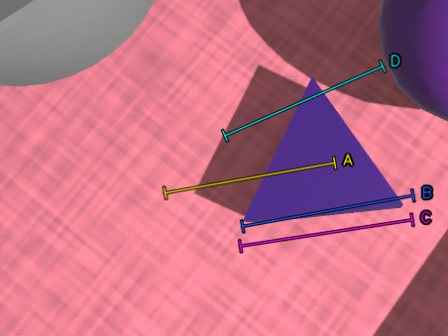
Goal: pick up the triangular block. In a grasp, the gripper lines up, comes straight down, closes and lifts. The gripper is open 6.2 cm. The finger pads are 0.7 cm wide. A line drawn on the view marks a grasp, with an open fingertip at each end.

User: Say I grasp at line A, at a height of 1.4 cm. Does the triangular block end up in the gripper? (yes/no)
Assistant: no
